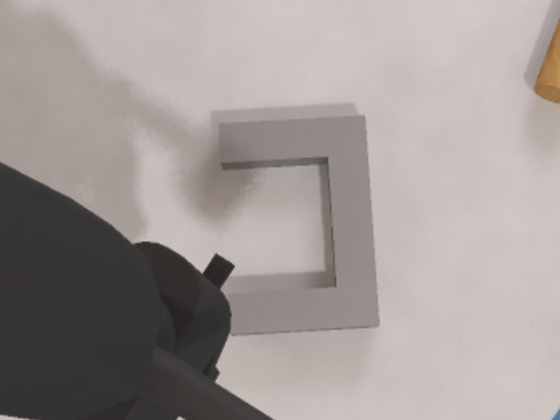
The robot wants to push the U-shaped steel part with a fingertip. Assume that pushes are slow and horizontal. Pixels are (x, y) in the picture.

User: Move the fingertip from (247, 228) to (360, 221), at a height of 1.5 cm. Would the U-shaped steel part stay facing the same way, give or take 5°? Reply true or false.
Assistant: true
